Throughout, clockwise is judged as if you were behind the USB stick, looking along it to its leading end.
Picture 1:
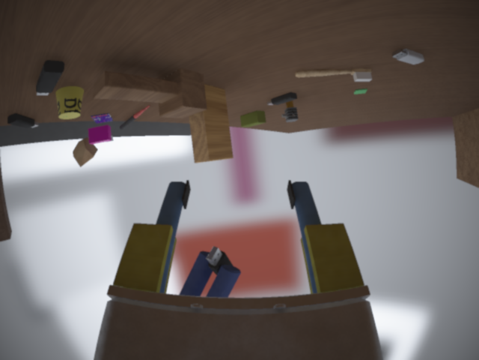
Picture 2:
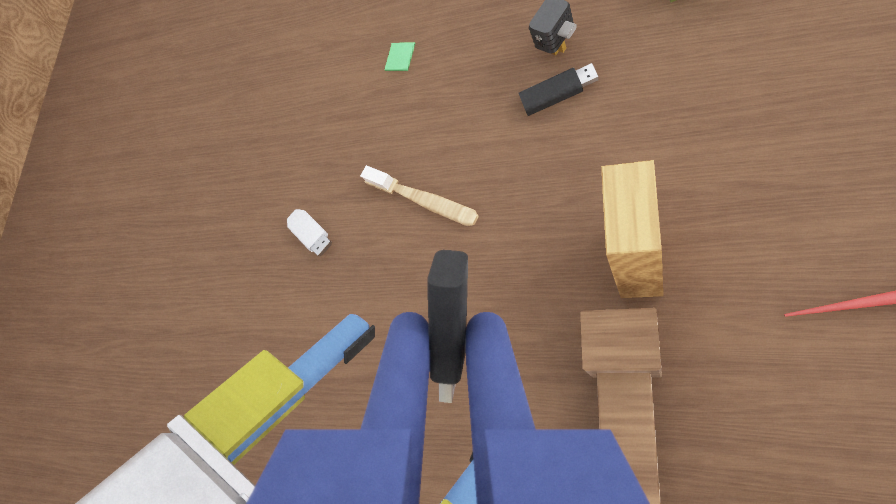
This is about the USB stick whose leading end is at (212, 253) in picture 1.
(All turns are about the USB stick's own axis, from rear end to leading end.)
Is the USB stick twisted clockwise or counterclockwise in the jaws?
Clockwise
